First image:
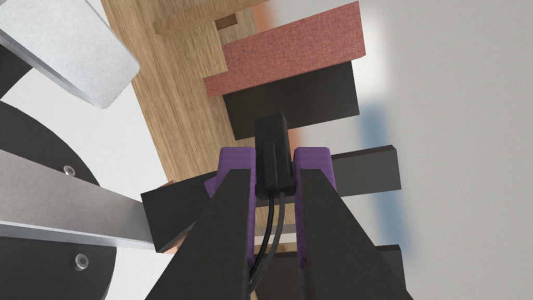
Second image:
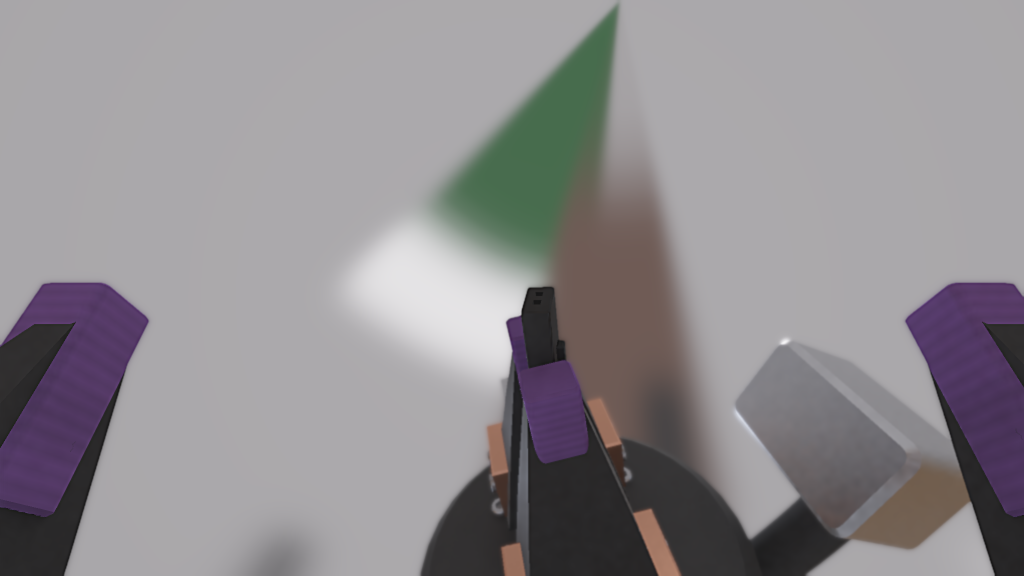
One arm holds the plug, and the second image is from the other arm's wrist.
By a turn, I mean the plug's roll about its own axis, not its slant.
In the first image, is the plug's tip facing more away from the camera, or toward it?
away

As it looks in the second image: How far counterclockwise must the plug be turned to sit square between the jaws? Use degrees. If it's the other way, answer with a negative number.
19

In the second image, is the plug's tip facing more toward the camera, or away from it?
toward

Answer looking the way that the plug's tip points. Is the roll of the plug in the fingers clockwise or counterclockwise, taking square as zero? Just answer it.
counterclockwise

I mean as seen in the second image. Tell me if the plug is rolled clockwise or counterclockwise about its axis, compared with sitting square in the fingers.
clockwise

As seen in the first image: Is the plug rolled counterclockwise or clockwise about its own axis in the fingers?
counterclockwise
